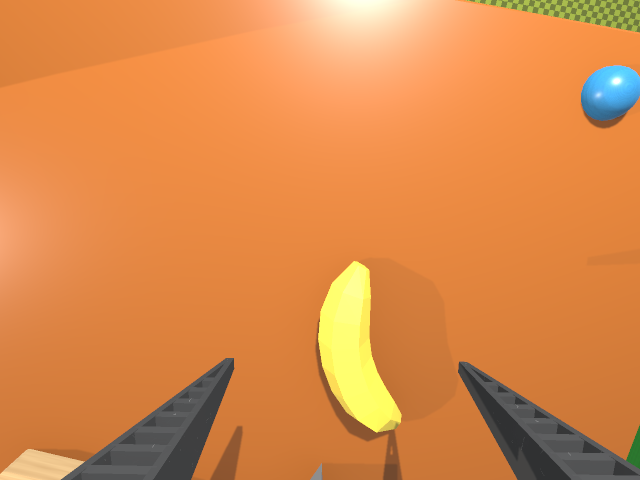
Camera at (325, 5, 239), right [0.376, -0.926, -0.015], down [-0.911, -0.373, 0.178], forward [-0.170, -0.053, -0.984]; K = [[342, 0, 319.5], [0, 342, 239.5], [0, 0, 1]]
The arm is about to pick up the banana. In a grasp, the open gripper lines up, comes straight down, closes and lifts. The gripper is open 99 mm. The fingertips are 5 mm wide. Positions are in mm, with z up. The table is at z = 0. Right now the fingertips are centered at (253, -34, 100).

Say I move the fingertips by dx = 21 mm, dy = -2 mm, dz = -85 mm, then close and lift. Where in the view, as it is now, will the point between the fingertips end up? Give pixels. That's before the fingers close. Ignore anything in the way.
(353, 271)

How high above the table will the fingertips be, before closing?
15 mm

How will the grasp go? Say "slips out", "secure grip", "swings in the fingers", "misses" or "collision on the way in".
slips out

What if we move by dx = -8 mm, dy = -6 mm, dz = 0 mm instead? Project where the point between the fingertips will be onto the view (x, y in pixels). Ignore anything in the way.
(351, 385)

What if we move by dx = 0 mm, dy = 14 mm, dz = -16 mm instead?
(316, 337)

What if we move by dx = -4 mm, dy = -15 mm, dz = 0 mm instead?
(373, 383)
